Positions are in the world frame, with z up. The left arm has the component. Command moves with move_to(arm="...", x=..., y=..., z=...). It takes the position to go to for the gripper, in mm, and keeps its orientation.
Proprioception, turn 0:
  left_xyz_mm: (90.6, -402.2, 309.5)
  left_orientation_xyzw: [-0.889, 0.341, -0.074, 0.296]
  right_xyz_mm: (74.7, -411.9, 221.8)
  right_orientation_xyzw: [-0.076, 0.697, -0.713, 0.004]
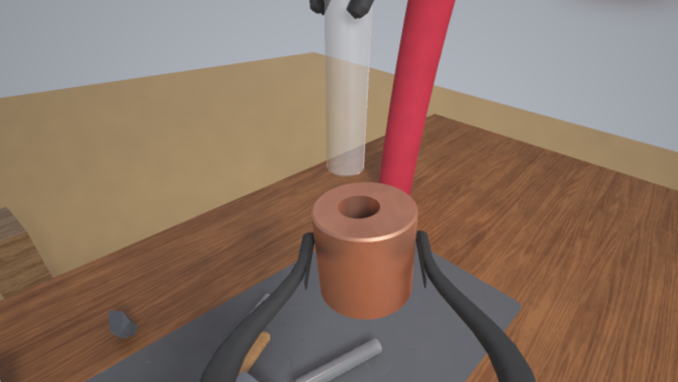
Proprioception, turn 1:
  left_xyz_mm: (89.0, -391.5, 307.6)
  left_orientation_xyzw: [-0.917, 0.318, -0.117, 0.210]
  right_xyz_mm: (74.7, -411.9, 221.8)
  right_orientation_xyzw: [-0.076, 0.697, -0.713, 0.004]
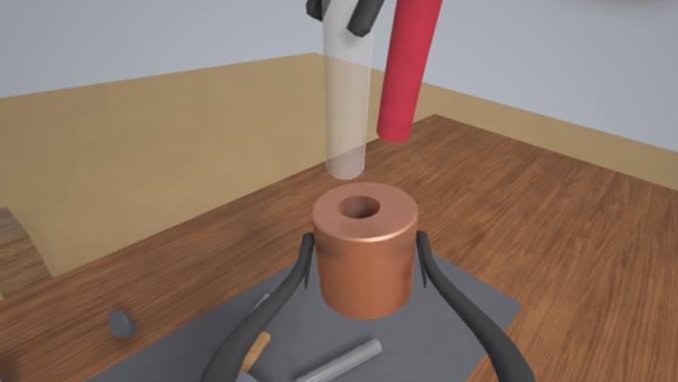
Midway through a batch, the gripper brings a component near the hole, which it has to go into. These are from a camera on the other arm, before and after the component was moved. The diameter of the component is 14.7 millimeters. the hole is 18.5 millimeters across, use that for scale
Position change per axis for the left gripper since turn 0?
(-1.6, 10.7, -1.9)
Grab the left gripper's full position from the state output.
(89.0, -391.5, 307.6)
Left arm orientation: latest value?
[-0.917, 0.318, -0.117, 0.210]
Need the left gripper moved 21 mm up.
move_to(arm="left", x=89.0, y=-391.5, z=328.6)
